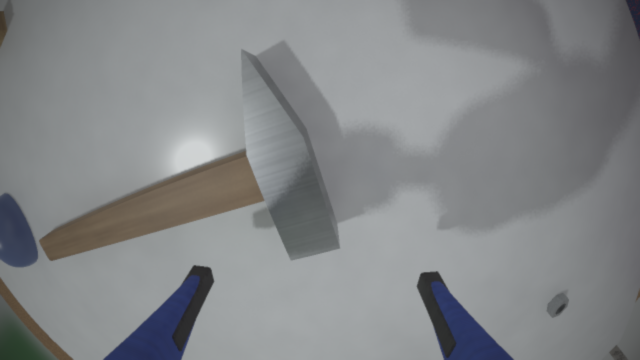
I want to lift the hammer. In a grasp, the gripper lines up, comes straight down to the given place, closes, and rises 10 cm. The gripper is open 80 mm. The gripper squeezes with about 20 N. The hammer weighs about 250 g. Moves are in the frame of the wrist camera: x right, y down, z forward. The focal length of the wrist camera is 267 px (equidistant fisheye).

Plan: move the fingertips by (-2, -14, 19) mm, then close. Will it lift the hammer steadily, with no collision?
Yes.
